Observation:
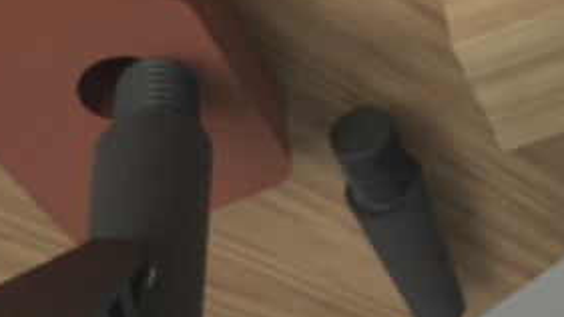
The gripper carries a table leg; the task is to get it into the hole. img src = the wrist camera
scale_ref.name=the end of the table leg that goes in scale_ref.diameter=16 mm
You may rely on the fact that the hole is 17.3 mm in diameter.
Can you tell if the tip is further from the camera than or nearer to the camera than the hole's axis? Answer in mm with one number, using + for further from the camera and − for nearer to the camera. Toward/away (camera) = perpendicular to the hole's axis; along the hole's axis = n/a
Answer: -2

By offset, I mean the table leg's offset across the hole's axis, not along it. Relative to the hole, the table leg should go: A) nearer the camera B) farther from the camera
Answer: B

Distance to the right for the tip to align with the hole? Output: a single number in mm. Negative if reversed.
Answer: -6

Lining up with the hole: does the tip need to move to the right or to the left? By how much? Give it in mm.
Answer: 6 mm left

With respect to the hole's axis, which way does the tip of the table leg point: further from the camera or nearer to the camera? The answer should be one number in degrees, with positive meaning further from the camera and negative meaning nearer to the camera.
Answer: 9

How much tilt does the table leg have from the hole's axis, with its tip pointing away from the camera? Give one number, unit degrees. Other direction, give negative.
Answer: 9

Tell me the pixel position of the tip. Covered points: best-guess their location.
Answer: (159, 89)

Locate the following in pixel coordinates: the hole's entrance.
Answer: (124, 89)

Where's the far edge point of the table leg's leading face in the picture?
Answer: (157, 120)

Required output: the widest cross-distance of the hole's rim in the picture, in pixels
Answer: 94

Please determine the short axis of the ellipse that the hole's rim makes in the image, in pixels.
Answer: 65

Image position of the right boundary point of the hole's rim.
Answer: (170, 89)

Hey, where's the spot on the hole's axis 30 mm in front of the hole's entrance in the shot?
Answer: (114, 209)

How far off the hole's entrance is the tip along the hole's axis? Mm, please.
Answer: 2 mm

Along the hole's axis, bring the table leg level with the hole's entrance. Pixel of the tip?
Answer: (159, 81)
